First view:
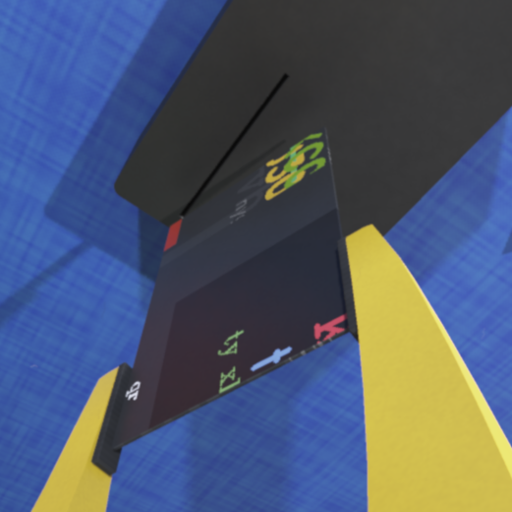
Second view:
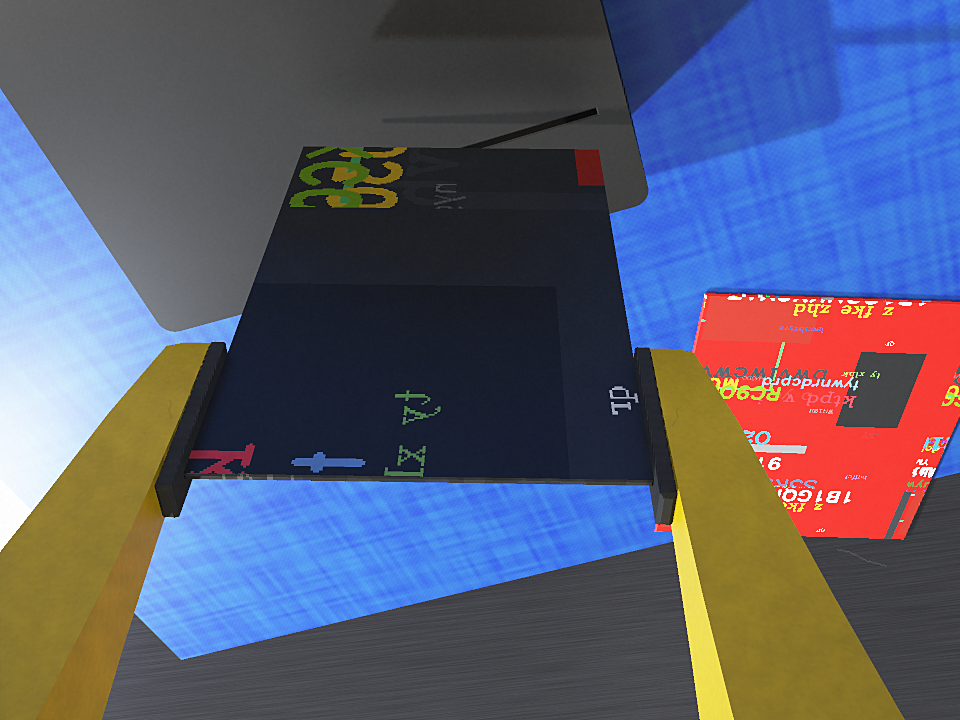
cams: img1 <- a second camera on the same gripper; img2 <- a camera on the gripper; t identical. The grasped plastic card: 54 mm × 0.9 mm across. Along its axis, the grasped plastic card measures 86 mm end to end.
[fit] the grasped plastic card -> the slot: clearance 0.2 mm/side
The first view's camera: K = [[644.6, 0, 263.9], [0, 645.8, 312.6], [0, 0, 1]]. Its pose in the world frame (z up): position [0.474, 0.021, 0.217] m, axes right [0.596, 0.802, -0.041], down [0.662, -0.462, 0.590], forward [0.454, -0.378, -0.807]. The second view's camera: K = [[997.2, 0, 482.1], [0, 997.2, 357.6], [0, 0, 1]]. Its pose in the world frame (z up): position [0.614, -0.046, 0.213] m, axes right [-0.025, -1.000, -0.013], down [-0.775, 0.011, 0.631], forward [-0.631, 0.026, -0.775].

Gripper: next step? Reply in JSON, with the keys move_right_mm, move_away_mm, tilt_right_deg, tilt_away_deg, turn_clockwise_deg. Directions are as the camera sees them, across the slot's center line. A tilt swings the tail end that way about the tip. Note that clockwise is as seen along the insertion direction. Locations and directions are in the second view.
{"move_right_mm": 2.1, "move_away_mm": 5.9, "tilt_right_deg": 0, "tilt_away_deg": 2, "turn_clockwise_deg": -18}

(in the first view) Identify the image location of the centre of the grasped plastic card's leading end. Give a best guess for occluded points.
(244, 179)

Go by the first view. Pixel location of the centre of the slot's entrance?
(230, 151)

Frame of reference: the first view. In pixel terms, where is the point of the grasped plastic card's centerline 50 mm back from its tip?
(234, 279)

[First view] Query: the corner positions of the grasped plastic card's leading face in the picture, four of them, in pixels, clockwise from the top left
(174, 223), (320, 128), (321, 131), (176, 225)

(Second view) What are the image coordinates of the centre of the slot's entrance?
(461, 151)

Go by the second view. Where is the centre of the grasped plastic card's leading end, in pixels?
(450, 149)

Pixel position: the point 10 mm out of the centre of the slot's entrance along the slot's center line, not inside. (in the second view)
(460, 176)

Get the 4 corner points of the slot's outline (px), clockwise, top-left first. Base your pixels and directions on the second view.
(337, 185), (590, 110), (592, 116), (339, 190)

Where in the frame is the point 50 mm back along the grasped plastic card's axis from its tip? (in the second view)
(435, 303)

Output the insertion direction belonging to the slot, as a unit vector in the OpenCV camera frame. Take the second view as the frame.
[0.01, -0.63, 0.78]

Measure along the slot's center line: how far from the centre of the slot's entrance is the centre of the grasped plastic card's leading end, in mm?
11 mm

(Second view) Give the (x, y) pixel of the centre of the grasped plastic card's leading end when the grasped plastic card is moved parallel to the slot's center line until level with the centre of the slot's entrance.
(453, 123)

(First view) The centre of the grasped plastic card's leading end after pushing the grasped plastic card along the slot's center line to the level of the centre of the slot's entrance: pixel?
(246, 164)
